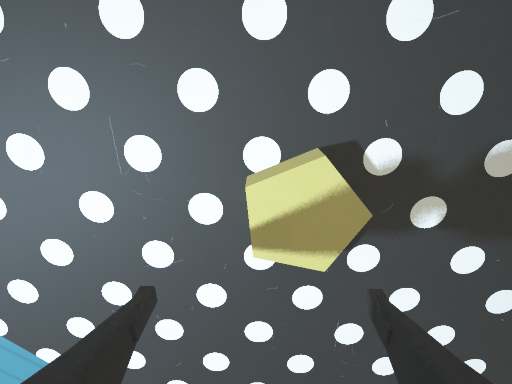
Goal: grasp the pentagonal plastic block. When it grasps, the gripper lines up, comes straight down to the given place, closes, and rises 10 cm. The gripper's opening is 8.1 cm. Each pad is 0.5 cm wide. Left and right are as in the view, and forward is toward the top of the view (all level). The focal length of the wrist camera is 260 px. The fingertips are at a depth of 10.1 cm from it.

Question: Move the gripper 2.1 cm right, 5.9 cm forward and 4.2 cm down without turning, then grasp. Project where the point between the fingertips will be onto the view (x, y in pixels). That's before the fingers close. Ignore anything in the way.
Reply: (307, 127)

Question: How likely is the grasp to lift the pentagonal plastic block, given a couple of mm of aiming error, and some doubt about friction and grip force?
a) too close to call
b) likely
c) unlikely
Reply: c
